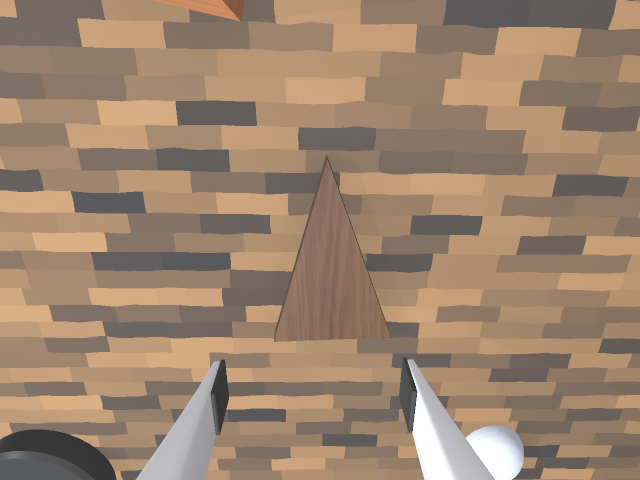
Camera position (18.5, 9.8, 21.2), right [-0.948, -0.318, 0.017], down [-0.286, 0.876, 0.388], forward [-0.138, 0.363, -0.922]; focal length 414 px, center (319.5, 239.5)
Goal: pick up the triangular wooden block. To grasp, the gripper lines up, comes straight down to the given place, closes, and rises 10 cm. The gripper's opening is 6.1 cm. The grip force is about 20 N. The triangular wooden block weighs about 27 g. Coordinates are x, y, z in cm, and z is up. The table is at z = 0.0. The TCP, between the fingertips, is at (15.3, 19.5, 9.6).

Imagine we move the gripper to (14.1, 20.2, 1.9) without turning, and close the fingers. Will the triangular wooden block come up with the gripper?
No.

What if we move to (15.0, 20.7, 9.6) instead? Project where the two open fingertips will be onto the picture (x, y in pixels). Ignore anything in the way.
(225, 407) and (392, 405)

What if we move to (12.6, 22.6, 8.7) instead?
(278, 436) and (426, 434)
